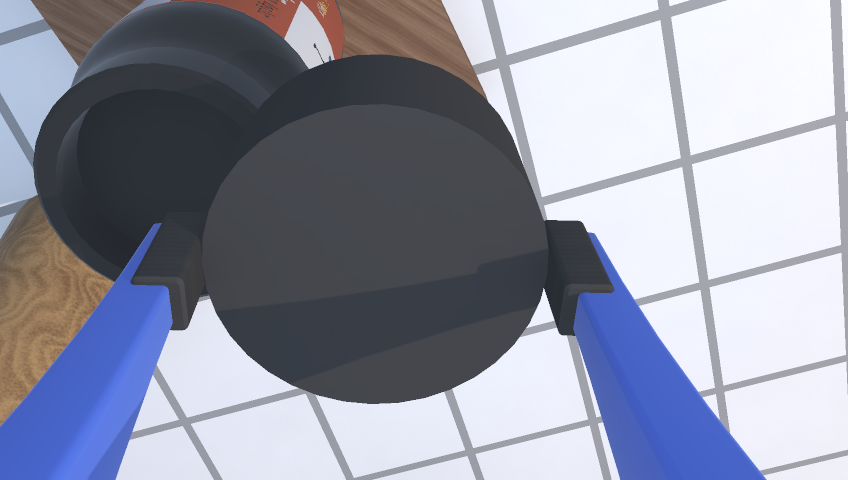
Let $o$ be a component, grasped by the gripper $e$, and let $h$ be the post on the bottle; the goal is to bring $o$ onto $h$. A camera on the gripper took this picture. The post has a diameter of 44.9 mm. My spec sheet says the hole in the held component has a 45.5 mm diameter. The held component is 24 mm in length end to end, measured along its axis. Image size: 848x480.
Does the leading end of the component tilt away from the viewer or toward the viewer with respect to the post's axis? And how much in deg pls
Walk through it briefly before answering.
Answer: If it were straight, the component would be seen about 25° from end-on
It's seen about 25° from end-on
Its tail end leans 25 - 25 = 0°
=> 0°
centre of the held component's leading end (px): [378, 197]
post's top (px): [166, 191]
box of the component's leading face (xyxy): [231, 54, 523, 318]
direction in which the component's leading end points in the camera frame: [-0.04, -0.48, 0.88]
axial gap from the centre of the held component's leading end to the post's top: 2.9 mm
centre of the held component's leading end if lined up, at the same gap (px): [161, 199]
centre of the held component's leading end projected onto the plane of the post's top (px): [378, 190]
